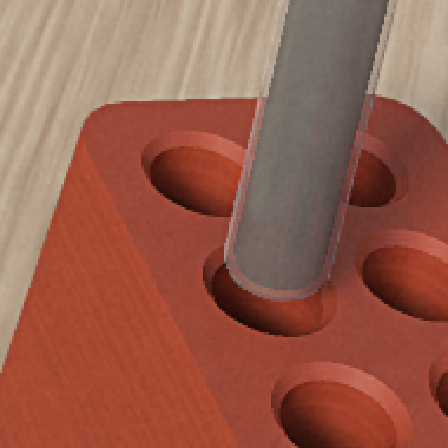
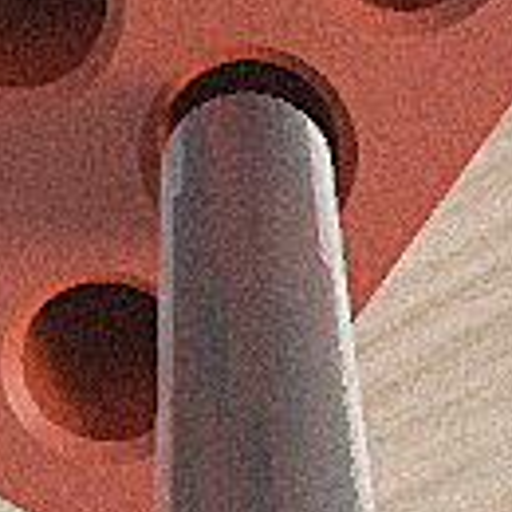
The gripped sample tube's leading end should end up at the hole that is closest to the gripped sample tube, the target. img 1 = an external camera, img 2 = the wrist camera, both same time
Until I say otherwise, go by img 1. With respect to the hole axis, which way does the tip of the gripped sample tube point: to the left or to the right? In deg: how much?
Right, 6.1 degrees

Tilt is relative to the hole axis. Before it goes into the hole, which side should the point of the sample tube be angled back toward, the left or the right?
It should be angled back toward the left.

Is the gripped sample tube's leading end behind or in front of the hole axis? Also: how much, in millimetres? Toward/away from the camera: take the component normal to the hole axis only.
0 mm

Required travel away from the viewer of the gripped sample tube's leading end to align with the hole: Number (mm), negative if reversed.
0
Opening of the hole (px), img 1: (270, 287)
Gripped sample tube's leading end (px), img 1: (275, 269)
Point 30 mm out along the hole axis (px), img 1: (354, 64)
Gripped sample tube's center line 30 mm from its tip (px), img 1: (330, 36)
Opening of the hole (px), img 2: (248, 156)
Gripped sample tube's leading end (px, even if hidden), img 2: (245, 170)
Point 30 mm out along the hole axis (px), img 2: (238, 318)
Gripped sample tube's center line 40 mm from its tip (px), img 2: (261, 469)
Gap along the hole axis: 2 mm
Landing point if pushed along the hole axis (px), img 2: (246, 159)
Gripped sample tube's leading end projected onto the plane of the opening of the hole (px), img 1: (269, 285)

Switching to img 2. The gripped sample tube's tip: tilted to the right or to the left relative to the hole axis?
Left

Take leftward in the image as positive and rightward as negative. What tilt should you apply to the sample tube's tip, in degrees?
-2.7°
